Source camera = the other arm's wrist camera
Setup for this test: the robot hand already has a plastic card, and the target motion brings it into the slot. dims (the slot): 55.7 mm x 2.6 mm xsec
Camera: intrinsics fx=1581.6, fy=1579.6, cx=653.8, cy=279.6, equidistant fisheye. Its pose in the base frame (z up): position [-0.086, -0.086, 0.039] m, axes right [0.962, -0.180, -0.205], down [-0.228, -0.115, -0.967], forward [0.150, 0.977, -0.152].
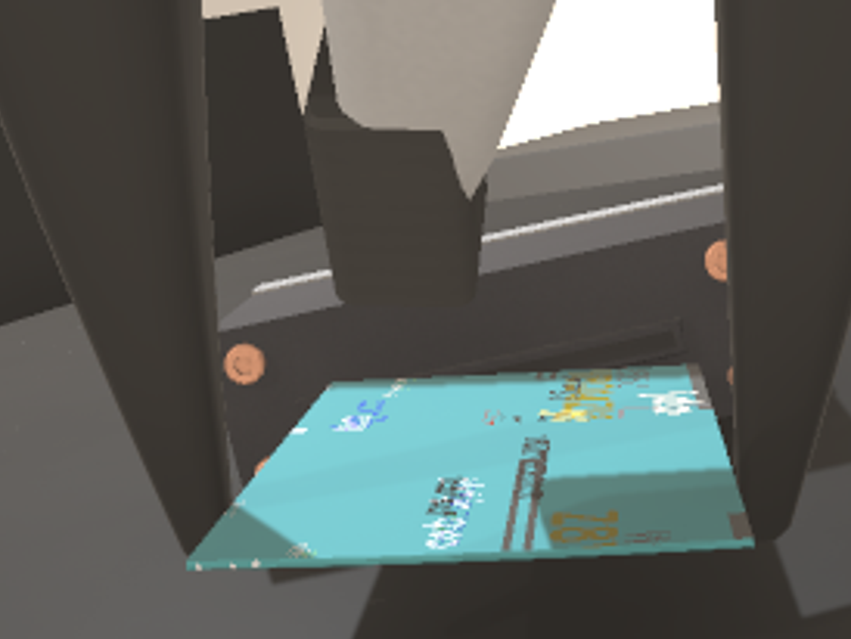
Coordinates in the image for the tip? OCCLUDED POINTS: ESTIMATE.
(514, 376)
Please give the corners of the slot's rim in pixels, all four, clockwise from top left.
(306, 408), (674, 329), (677, 347), (310, 425)
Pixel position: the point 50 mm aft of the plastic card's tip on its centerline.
(490, 461)
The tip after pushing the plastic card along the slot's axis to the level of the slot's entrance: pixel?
(514, 375)
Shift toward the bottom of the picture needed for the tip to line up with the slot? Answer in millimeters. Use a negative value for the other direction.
0.4
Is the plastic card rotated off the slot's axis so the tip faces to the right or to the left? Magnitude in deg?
right, 1 deg
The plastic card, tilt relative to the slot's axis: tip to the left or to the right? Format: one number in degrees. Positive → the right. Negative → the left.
1
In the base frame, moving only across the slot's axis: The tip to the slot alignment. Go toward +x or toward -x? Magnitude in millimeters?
-x, 3.5 mm
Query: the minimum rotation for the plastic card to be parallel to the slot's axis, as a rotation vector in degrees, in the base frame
[1, 0, 1]
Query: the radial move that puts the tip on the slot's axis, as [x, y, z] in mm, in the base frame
[-3.5, 0.5, 0.3]
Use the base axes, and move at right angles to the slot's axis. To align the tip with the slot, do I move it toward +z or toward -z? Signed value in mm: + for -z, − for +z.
-0.3
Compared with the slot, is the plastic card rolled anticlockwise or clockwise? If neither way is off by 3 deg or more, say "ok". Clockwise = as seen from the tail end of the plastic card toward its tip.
clockwise
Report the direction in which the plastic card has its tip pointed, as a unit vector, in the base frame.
[0.15, 0.99, -0.01]
